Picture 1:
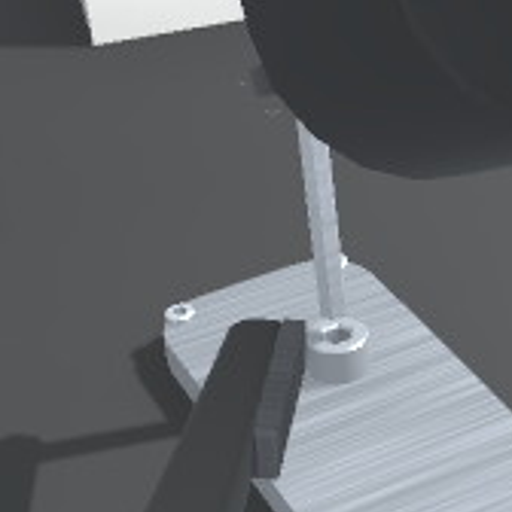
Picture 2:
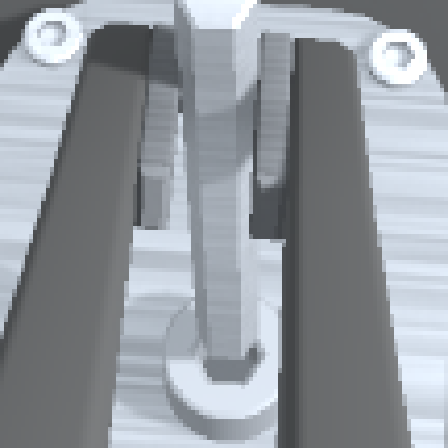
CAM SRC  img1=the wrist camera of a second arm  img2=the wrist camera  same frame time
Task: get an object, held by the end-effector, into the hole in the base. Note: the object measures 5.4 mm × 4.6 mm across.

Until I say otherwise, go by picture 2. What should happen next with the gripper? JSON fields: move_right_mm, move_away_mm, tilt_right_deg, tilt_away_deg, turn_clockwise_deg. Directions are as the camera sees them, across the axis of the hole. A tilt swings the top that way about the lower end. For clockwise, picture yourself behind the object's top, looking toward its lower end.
{"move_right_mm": 0.0, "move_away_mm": -0.1, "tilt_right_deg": 0, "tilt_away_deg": 0, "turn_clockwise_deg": 0}
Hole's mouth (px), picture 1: (336, 333)
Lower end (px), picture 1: (333, 313)
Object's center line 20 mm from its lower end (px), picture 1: (323, 221)
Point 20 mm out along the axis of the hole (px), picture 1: (326, 242)
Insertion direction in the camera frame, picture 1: [0.06, 0.86, 0.50]
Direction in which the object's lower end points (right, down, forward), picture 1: [0.07, 0.86, 0.50]
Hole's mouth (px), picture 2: (227, 351)
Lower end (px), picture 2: (227, 333)
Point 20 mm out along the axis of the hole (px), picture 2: (226, 272)
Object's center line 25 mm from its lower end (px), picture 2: (223, 227)
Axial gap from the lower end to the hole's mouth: 4.6 mm
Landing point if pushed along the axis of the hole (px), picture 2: (228, 350)
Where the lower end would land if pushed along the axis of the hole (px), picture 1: (336, 333)
